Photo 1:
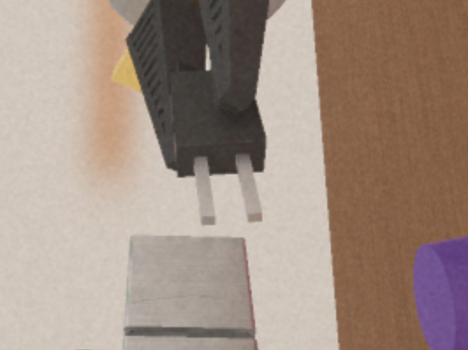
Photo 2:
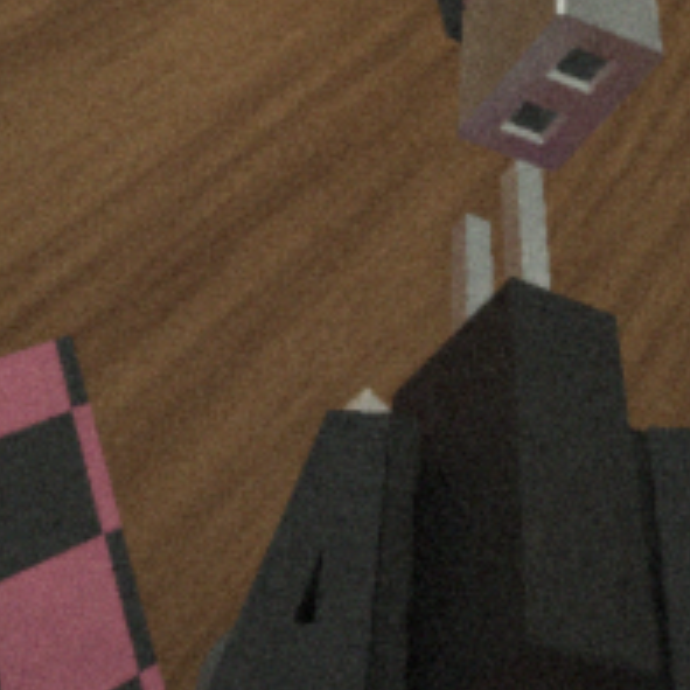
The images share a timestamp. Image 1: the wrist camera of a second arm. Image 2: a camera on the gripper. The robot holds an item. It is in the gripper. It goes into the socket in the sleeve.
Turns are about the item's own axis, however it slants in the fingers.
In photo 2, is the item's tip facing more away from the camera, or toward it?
Away
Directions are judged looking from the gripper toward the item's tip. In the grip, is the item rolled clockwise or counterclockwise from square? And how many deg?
29° clockwise
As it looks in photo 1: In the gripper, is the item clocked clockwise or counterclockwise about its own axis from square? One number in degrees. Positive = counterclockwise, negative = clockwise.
29
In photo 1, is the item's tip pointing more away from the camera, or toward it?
Toward
